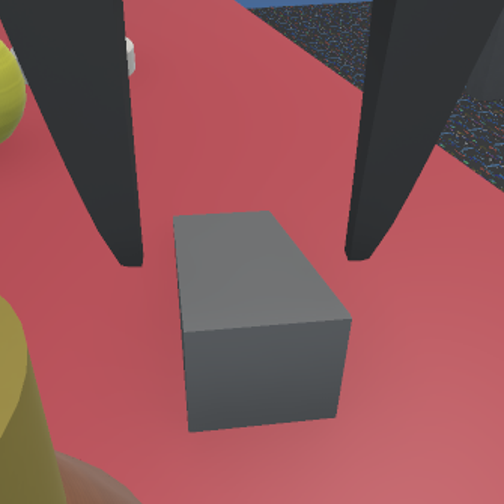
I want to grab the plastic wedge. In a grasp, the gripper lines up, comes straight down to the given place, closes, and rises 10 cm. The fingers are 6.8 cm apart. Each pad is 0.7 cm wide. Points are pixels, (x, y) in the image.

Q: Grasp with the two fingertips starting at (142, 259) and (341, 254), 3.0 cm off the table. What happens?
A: The fingers miss it, and close on air.
